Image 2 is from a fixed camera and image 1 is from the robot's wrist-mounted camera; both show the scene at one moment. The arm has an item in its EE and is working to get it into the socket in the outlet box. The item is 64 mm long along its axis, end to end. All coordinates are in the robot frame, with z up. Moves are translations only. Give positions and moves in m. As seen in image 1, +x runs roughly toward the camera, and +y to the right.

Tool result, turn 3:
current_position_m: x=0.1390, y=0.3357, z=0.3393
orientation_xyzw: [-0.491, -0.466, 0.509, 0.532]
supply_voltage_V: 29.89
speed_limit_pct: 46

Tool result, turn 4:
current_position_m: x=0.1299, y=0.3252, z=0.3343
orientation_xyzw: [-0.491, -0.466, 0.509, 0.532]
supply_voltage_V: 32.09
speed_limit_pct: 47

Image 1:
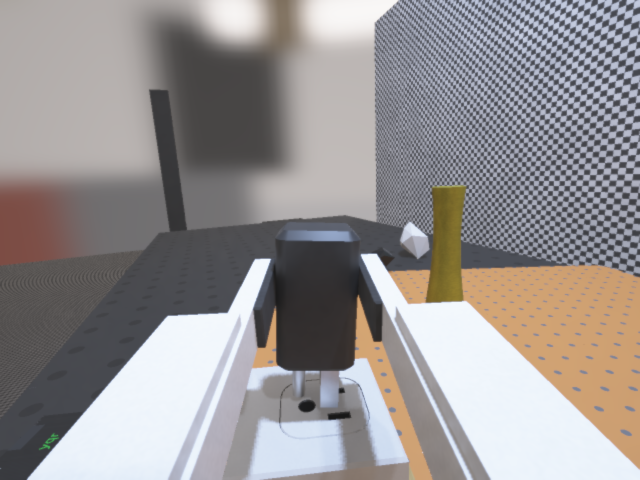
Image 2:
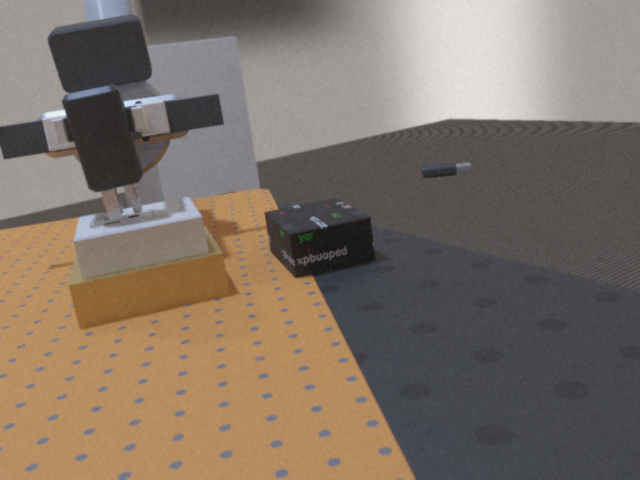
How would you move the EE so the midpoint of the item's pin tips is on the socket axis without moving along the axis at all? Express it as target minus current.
x=0.0030, y=0.0029, z=0.0000
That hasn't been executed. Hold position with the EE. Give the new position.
x=0.1299, y=0.3252, z=0.3343
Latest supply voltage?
32.09 V
